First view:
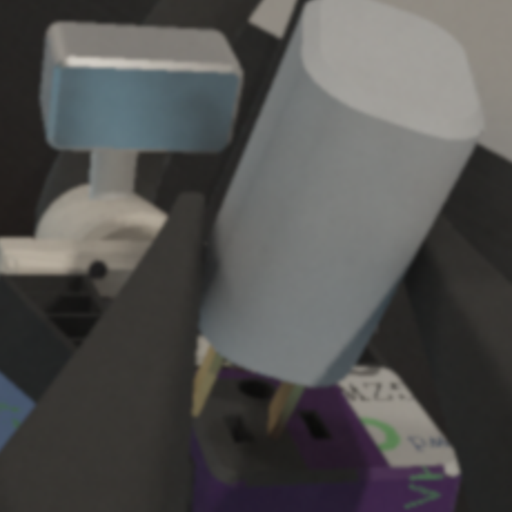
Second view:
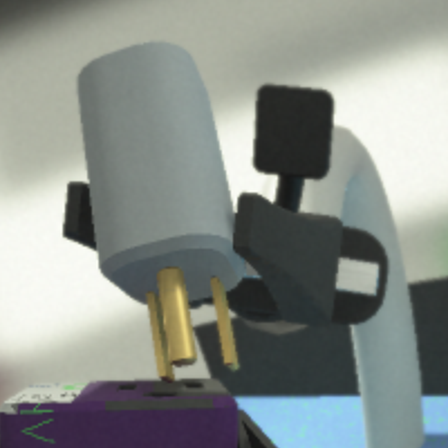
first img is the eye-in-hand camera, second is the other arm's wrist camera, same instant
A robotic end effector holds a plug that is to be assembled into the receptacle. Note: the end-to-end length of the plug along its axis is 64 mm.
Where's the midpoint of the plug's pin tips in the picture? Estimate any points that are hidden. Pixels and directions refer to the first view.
(235, 388)
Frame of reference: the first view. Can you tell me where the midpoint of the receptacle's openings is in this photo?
(267, 407)
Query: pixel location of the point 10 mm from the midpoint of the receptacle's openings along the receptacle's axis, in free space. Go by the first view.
(276, 351)
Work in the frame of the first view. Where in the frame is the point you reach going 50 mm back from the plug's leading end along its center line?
(355, 136)
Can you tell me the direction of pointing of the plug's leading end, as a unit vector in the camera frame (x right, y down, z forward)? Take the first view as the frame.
[-0.33, 0.81, 0.49]
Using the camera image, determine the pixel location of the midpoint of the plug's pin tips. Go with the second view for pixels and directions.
(192, 369)
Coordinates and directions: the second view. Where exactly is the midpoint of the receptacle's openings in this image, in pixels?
(161, 389)
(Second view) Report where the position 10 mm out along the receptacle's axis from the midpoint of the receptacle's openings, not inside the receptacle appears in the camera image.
(159, 334)
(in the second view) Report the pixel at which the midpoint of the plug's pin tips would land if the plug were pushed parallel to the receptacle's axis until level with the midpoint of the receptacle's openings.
(192, 389)
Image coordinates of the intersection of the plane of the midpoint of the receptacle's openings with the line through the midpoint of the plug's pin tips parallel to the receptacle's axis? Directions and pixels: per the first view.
(232, 408)
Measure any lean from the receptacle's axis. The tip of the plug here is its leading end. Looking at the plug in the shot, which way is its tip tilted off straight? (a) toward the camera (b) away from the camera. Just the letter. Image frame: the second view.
a
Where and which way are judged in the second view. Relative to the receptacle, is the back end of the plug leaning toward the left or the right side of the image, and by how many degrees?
Toward the left side, 7 degrees
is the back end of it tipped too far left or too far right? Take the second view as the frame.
left
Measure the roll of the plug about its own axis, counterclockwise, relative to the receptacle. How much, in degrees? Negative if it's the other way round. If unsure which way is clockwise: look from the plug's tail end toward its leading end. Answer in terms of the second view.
-16
